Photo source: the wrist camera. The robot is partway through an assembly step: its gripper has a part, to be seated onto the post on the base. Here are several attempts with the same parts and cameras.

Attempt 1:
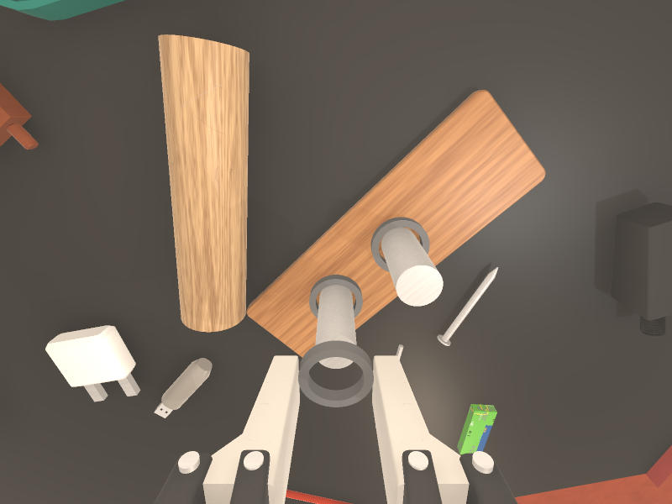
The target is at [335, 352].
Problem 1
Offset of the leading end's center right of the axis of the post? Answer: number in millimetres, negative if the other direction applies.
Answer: 0.0
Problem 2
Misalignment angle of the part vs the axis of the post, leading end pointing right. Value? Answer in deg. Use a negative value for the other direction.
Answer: 0
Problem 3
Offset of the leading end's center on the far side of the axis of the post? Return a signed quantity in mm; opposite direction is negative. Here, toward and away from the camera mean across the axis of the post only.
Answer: 0.0
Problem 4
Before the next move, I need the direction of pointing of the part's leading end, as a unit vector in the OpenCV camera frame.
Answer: [0.00, -0.39, 0.92]

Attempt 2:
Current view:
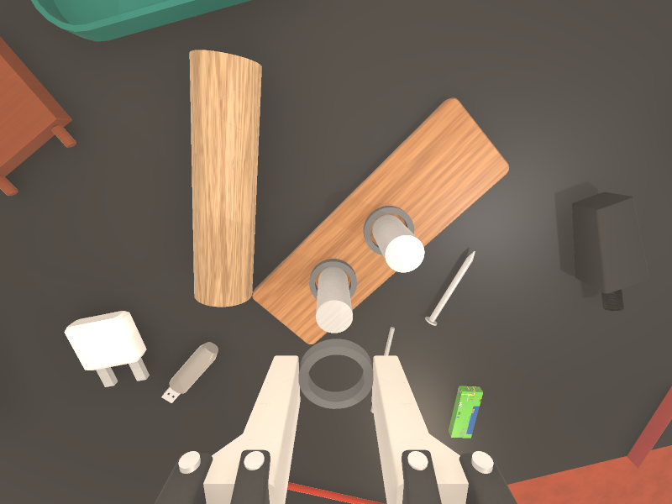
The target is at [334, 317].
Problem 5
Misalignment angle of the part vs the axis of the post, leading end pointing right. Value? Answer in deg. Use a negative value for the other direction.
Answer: 0
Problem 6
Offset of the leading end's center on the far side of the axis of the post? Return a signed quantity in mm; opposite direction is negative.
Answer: +5.2
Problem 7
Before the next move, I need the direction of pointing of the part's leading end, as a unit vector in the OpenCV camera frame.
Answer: [-0.02, -0.32, 0.95]

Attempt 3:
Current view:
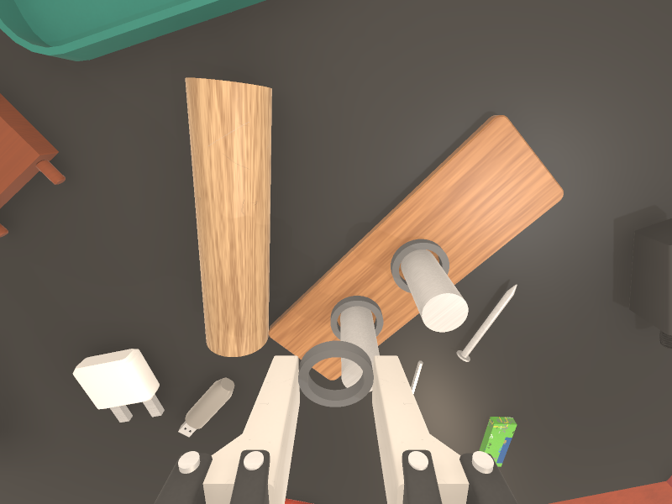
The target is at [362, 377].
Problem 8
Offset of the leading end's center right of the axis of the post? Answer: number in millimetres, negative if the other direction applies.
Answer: -10.5
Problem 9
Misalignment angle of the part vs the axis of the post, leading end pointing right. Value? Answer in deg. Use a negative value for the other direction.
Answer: -1
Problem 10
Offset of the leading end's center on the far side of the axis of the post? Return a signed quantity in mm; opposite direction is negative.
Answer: -12.0
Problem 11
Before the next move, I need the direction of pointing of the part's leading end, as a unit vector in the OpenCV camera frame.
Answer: [-0.02, -0.40, 0.92]

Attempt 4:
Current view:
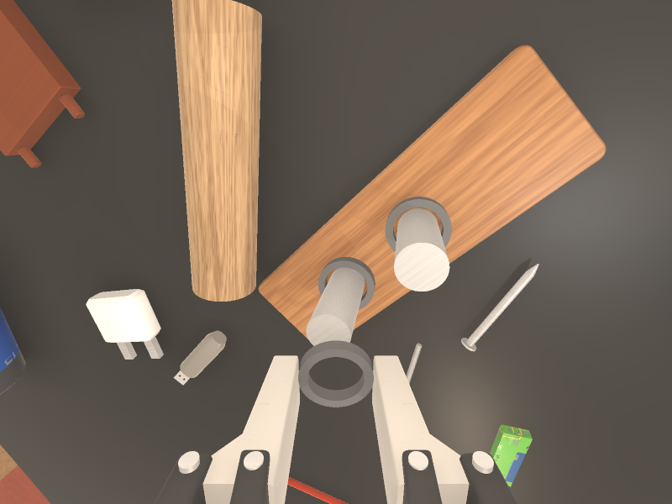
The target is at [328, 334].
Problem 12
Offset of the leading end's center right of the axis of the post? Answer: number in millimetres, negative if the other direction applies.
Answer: +6.9
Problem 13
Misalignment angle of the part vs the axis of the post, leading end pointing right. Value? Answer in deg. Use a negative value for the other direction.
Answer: -11
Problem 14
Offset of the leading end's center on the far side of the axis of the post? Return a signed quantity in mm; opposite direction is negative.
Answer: +12.0
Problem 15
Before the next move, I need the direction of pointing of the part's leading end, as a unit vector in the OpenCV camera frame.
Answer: [0.00, -0.39, 0.92]

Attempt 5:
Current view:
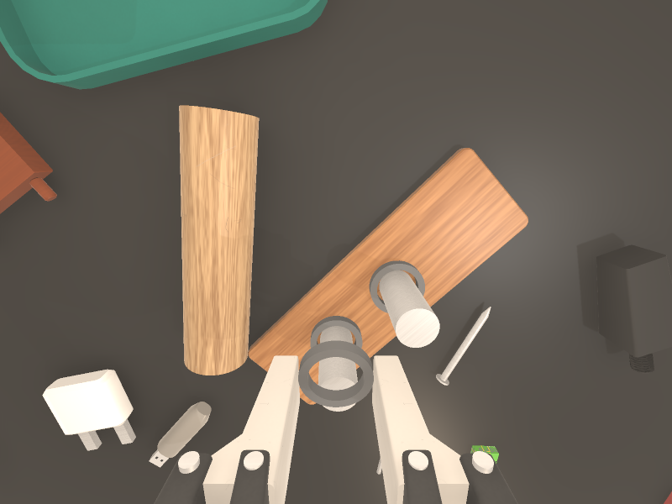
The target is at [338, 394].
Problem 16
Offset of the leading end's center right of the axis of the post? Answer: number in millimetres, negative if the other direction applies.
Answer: -0.6
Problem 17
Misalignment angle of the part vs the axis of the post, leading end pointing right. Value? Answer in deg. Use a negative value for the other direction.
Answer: +1
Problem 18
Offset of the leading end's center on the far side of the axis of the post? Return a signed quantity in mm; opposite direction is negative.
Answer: -17.9
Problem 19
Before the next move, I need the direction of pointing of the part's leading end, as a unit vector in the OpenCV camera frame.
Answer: [0.00, -0.39, 0.92]

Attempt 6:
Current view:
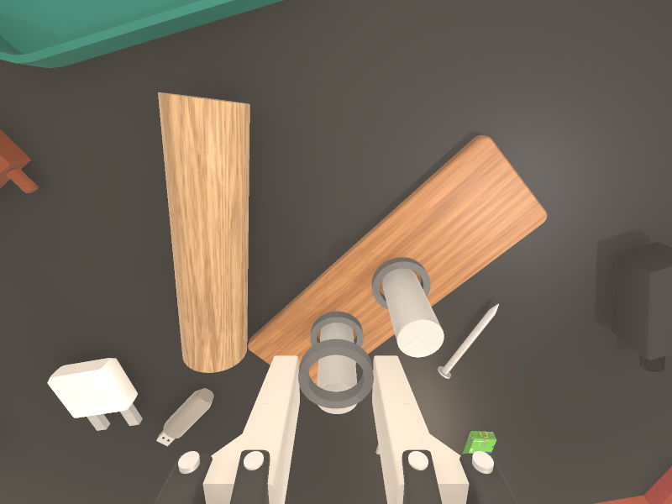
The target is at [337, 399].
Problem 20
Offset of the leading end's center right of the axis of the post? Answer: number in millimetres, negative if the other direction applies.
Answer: -0.4
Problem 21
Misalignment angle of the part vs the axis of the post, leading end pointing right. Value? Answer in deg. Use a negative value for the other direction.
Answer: 0
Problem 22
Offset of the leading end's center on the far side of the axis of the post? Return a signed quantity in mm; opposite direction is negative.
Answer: -18.3
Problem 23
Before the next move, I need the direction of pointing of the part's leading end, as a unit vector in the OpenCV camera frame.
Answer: [0.00, -0.33, 0.95]

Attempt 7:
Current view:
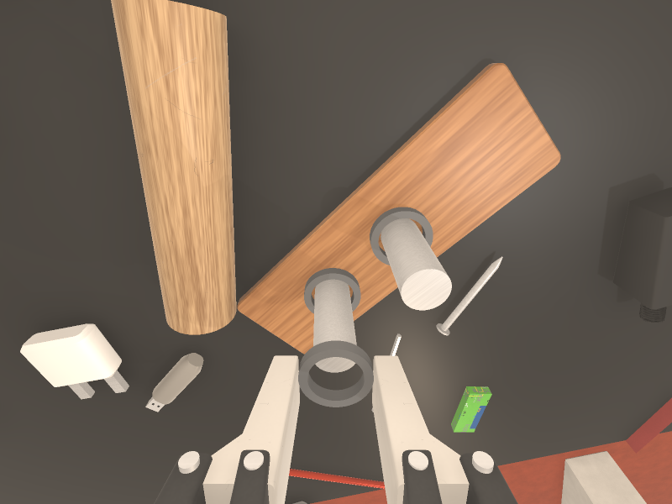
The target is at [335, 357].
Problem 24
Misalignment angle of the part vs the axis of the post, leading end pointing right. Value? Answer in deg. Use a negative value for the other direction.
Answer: +2
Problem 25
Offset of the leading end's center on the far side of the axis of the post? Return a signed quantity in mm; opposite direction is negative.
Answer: +3.1
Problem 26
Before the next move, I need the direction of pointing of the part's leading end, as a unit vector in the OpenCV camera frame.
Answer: [0.00, -0.39, 0.92]

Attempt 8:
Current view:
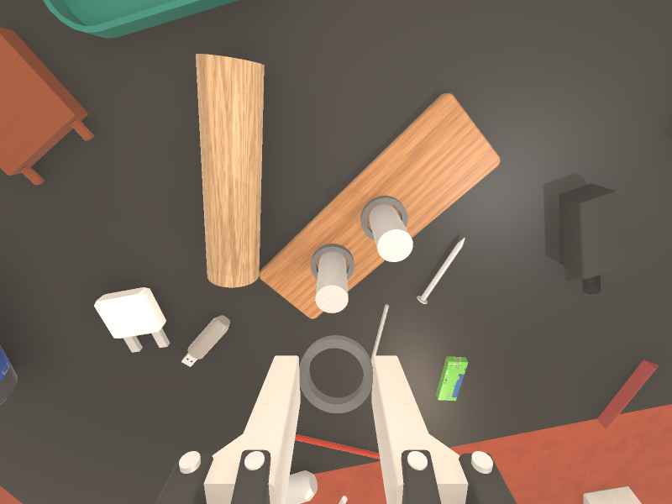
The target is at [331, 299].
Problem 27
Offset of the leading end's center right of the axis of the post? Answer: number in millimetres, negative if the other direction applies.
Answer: +2.5
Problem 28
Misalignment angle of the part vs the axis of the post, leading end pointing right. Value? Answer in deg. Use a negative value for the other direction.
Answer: +6
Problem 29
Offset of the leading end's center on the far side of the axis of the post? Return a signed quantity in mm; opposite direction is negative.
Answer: -0.4
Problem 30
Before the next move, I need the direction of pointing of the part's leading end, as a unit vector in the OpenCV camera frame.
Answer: [0.09, -0.03, 1.00]
